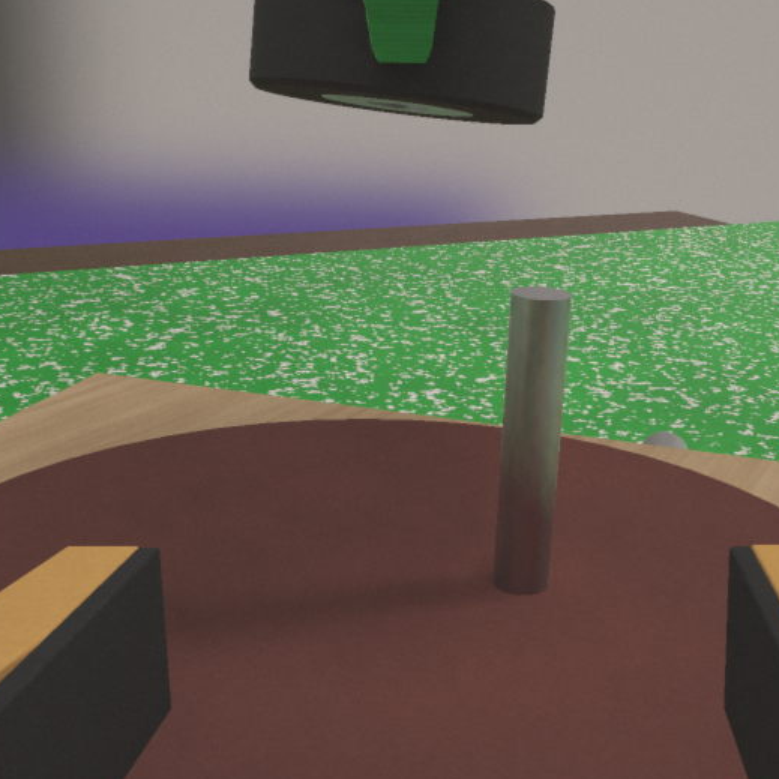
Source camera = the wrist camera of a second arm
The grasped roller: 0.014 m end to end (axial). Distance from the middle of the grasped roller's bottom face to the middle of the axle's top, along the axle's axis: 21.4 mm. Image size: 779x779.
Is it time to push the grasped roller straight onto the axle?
No. Tilt the grasped roller's back end 3 degrees left and 8 degrees to the near side, pivoting on its bottom. Move the grasped roller 19.8 mm right and 10.3 mm to the near side. Then guide it straight on.
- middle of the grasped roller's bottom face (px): [397, 106]
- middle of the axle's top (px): [541, 293]
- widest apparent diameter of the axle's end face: 61 px
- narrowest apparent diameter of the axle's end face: 13 px
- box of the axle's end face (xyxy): [511, 286, 571, 300]
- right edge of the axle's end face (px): [571, 294]
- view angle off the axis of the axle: 77 degrees
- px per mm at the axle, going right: 7.7
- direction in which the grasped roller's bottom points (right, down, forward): [-0.12, 0.97, 0.19]
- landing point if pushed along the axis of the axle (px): [392, 268]
